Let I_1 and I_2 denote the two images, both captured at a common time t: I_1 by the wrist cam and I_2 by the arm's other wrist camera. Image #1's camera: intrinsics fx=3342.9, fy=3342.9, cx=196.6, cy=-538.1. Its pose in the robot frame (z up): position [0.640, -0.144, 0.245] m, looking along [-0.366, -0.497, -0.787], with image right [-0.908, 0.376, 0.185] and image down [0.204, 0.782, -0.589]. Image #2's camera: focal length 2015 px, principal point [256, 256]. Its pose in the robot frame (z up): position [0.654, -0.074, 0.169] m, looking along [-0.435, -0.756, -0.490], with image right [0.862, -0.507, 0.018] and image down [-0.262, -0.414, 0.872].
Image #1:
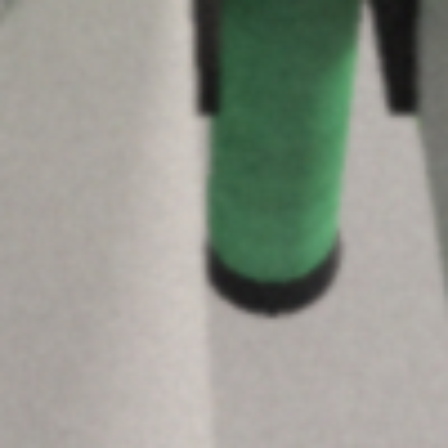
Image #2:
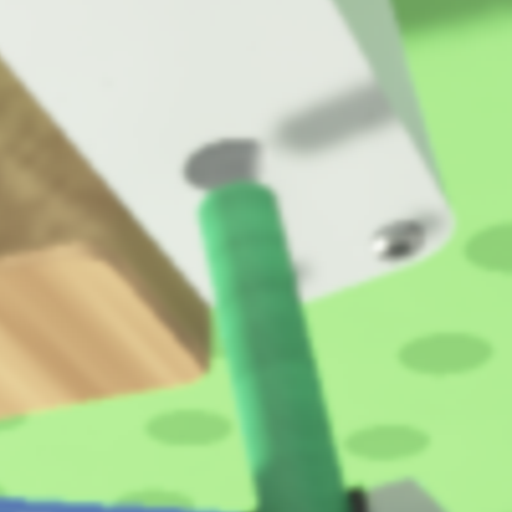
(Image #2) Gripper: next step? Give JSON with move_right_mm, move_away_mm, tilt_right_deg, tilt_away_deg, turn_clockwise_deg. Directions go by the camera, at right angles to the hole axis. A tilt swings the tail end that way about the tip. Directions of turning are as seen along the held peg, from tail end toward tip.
{"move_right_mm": -0.1, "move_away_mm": 0.0, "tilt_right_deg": 0, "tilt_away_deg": 0, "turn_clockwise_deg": 0}
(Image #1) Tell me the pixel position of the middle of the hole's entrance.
[270, 247]
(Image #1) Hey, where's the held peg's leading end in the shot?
[271, 217]
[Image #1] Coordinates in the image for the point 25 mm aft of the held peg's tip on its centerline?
[287, 14]
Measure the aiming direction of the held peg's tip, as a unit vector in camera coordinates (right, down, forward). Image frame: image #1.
[-0.01, 0.57, 0.82]
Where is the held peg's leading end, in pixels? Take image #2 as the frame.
[237, 206]
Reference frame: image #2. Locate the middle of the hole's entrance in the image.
[227, 165]
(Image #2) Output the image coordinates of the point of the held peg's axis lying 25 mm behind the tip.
[295, 469]
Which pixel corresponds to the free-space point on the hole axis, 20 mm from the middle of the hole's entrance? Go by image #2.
[271, 366]
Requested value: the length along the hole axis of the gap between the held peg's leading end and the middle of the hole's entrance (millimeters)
4.4 mm
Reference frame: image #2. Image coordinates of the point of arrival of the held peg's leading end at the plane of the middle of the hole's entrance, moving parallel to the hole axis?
[227, 165]
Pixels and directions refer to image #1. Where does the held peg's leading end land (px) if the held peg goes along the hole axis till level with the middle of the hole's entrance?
[269, 248]
